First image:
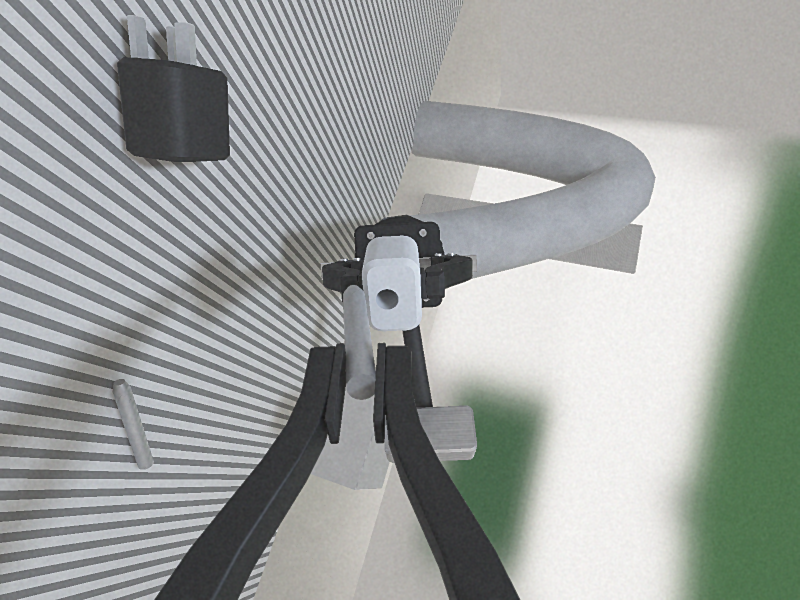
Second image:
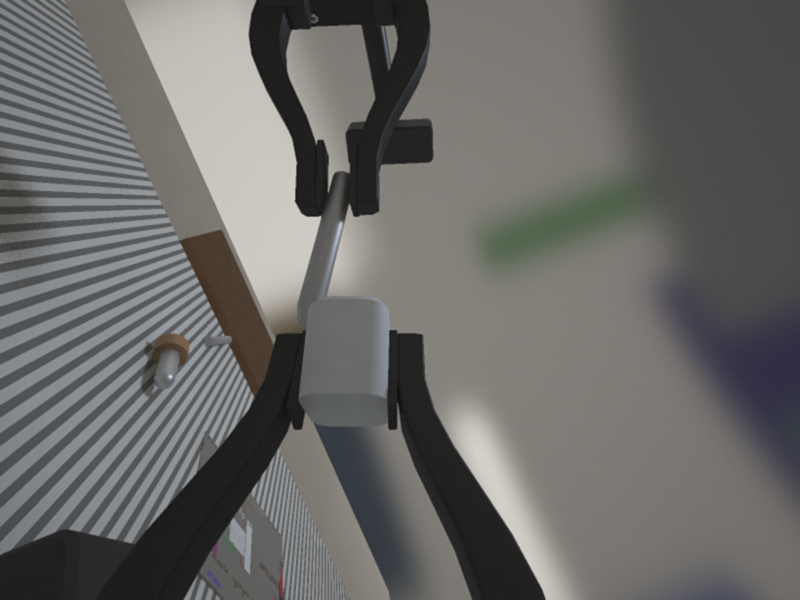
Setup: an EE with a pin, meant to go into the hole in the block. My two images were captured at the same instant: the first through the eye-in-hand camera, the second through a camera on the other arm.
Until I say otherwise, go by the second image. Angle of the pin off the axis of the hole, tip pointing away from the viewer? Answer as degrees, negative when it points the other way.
1

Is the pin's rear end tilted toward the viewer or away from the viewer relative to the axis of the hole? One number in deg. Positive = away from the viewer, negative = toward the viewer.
-1

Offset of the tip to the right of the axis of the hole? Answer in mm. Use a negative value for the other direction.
-12

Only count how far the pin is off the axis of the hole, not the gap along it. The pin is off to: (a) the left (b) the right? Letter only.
a

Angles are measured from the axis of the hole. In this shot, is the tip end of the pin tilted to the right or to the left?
It's tilted to the left.

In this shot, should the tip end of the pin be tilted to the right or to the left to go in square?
It should be tilted to the right.

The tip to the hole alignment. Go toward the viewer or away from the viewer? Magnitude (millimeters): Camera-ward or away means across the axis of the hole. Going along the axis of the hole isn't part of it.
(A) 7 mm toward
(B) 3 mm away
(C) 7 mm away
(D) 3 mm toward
A

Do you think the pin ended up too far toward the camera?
No
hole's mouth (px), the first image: [387, 299]
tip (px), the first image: [353, 291]
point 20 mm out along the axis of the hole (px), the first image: [385, 323]
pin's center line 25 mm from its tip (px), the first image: [356, 321]
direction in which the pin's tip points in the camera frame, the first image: [-0.13, -0.44, 0.89]
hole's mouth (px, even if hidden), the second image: [345, 318]
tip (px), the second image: [306, 323]
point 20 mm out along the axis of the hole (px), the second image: [349, 264]
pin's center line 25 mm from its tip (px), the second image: [322, 259]
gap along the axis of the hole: 1 mm
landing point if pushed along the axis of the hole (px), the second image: [305, 325]
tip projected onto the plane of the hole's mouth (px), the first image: [353, 290]

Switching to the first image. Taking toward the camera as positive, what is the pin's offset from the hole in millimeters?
2 mm

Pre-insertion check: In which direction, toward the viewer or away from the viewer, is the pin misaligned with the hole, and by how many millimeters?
Toward the viewer, 2 mm

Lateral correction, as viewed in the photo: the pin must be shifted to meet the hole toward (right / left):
Right

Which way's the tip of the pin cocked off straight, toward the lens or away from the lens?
Away

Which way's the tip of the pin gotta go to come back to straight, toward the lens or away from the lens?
Toward
